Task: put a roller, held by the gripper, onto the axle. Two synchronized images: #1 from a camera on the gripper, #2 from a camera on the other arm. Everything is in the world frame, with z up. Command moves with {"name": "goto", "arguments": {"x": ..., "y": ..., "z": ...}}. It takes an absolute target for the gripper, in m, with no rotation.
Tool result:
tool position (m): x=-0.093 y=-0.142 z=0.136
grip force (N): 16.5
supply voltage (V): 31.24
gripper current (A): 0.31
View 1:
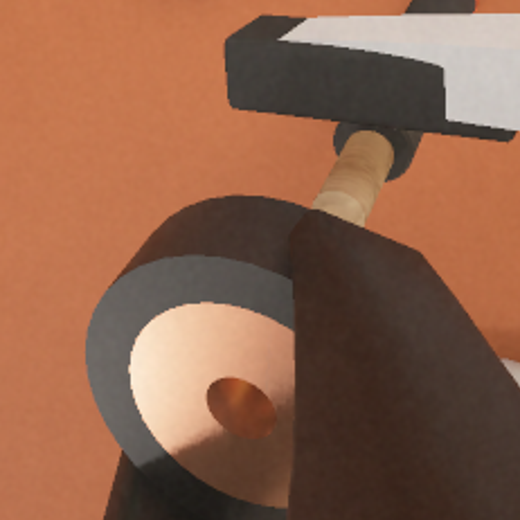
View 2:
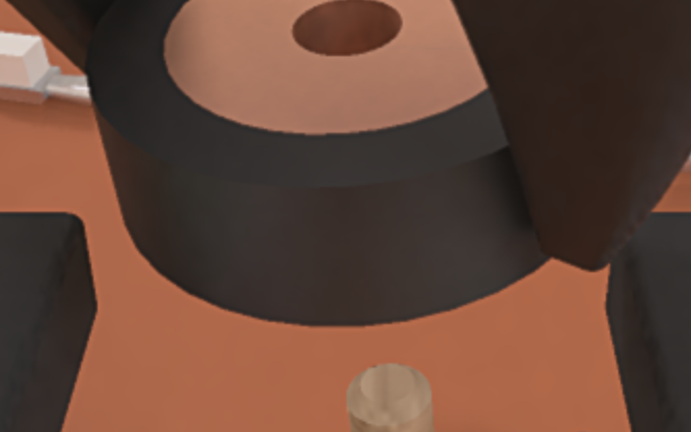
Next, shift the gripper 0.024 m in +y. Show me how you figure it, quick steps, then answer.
Now at x=-0.093 y=-0.142 z=0.136
Move by x=0.000 y=0.024 z=0.000
x: -0.093 + 0.000 = -0.093
y: -0.142 + 0.024 = -0.118
z: 0.136 + 0.000 = 0.136
So: {"name": "goto", "arguments": {"x": -0.093, "y": -0.118, "z": 0.136}}
